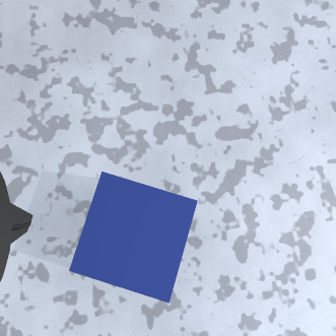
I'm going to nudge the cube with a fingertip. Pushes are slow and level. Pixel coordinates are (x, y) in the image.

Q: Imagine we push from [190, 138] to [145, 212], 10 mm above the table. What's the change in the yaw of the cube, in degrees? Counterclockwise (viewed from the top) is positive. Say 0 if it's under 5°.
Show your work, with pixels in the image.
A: In the image, it goes mostly down.
The center of mass is at [136, 231].
The push's line passes through the center of mass.
Pushing down, through the center of mass, slides it with almost no turn.
Answer: 0
